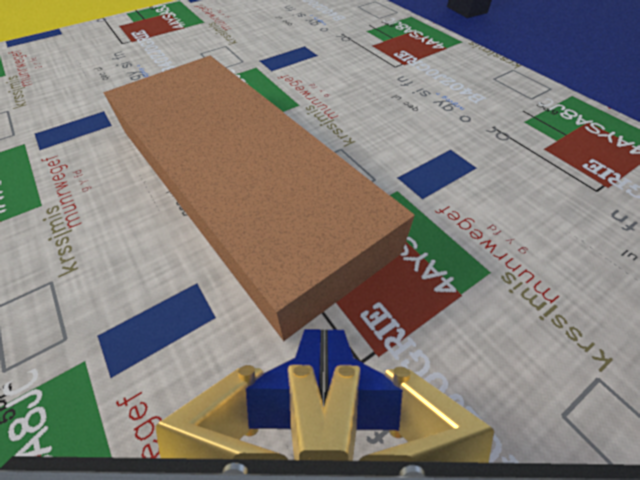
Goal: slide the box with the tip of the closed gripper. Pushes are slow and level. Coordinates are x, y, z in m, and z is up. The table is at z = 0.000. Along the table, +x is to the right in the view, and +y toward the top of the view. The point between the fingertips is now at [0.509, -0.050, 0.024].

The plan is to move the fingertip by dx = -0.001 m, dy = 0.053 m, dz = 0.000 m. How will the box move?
It slides, and turns counterclockwise by about 10° (seen from above).

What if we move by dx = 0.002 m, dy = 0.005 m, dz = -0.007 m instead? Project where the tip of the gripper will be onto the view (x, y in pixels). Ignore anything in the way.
[330, 340]

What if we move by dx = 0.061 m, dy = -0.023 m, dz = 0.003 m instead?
[524, 414]
